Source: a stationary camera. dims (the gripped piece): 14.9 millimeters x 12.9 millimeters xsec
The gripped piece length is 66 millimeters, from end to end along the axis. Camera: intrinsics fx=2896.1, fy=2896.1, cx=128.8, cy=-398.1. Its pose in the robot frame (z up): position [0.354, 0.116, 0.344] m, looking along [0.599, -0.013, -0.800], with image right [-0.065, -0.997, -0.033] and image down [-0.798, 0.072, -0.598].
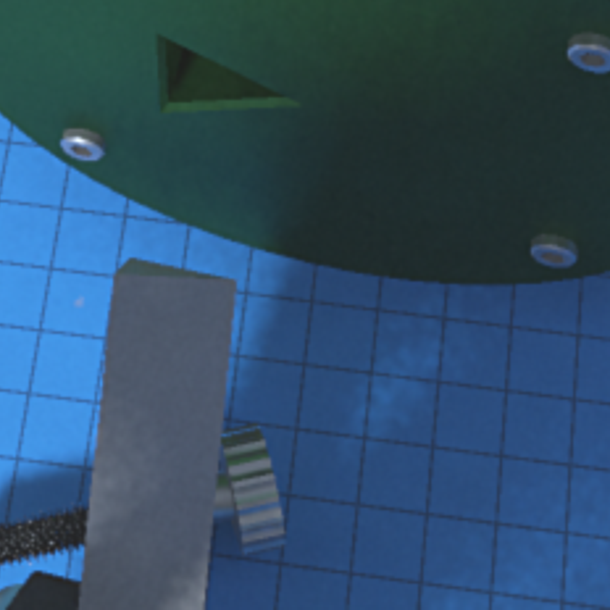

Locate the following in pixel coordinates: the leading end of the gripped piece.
(160, 270)
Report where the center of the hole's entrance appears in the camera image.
(206, 84)
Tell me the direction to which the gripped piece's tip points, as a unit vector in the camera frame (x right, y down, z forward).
[0.11, -0.99, 0.09]
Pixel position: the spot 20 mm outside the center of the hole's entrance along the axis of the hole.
(163, 241)
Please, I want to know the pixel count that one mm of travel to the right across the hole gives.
8.7
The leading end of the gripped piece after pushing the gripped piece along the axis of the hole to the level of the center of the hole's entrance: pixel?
(209, 88)
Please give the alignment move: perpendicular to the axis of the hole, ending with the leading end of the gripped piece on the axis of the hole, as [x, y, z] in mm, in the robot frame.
[0.1, 0.4, 0.9]
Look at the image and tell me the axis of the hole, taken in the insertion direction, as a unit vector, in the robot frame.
[0.95, -0.32, 0.00]
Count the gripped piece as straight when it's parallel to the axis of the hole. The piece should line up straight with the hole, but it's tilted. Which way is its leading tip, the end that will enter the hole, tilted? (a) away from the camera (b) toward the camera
b
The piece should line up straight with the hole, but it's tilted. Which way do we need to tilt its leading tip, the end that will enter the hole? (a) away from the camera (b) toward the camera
a
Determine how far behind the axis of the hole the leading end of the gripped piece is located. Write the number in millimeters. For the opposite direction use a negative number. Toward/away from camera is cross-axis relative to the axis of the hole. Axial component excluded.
0.8
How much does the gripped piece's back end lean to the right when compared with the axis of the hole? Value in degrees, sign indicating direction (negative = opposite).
9.4
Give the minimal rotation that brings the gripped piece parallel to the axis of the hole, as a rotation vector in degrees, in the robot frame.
[10, 30, -6]
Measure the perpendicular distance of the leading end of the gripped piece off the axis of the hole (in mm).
1.0
